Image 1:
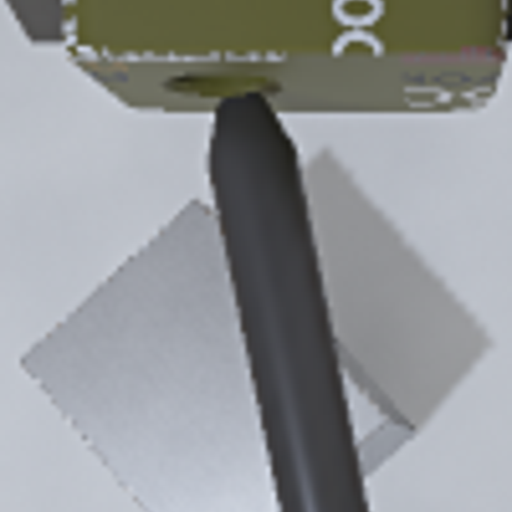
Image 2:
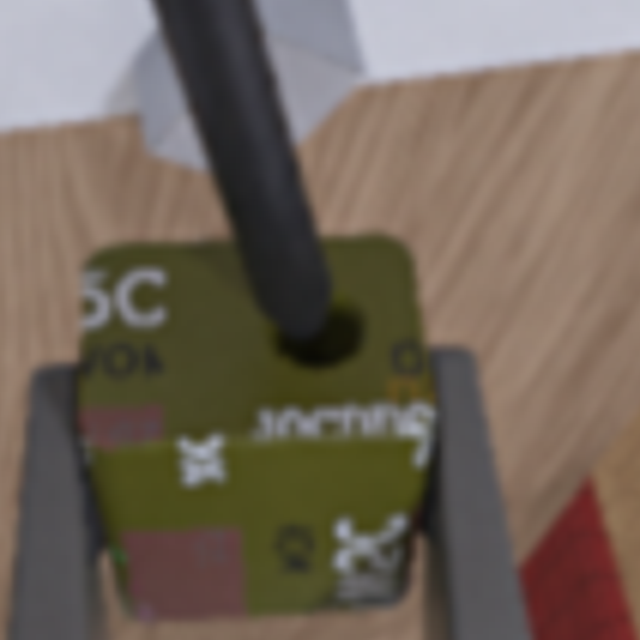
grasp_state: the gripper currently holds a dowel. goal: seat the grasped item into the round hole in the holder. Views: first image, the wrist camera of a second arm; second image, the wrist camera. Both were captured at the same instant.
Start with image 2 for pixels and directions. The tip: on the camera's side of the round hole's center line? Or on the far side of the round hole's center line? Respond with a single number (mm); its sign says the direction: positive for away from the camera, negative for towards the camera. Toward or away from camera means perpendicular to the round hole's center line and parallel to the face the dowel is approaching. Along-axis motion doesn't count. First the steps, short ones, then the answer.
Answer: Image 2: tip at (302,322), round hole at (316,328)
Image 1: tip at (240,99), round hole at (223,86)
Let g be the gap along the axis, d the offset away from image 2's camera, and s the offset to the right in image 2
s ≈ -1.5 mm
In image 2 it looks 0.6 mm out along the axis: 0.63 g + 0.77 d + 0.01 s = 0.6
In image 1 it looks 1.1 mm out along the axis: 0.98 g + 0.18 d + 0.01 s = 1.1
Solving: g = 1.2 mm, d = -0.2 mm
So: -0.2

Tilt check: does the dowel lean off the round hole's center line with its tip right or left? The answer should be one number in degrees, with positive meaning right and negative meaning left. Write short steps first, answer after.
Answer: Tip at (302,322)
30 mm back along its center line: (237,112)
If it were straight, that would be at (302,103)
The difference has a component of 64.8 px left
At about 11.37 px/mm, that's 64.8 / 11.37 = 5.7 mm
Its rear end leans asin(5.7 / 30) = 11° that way, so its tip points right
So: +11

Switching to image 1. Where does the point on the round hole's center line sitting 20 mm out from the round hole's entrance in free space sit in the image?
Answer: (228,310)

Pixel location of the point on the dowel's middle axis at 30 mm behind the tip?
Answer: (306,424)

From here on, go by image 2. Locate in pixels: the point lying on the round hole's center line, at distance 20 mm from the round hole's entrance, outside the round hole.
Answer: (318,192)

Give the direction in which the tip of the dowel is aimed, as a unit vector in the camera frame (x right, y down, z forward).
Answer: [0.16, 0.50, 0.85]

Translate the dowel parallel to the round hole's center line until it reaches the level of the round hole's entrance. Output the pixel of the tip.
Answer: (302,329)

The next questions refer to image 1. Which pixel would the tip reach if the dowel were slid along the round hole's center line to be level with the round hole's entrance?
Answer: (239,86)
